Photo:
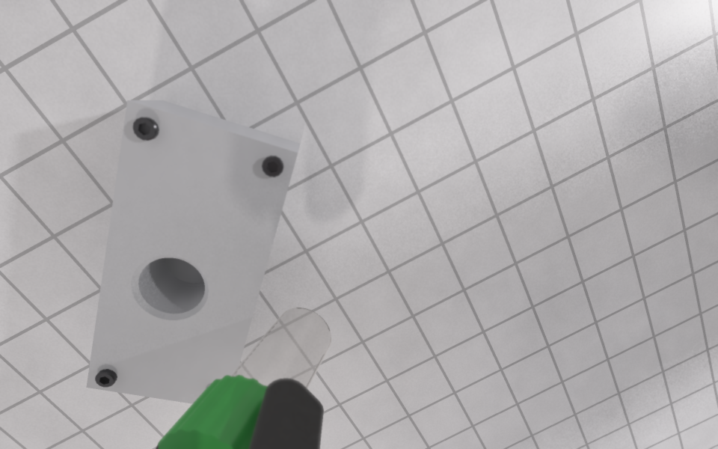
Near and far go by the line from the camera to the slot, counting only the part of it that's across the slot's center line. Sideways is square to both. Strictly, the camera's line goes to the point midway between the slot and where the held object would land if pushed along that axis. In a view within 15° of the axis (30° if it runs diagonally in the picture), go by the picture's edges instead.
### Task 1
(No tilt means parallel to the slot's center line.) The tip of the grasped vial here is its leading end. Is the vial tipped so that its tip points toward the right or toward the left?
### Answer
Its tip points toward the right.
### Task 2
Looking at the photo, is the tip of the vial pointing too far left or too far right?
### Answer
It's pointing too far right.
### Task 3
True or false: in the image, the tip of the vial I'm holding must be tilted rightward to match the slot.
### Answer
False
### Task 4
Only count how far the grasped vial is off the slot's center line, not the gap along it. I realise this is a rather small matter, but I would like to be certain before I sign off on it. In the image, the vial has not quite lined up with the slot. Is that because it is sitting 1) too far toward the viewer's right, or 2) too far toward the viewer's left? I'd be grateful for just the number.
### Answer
1
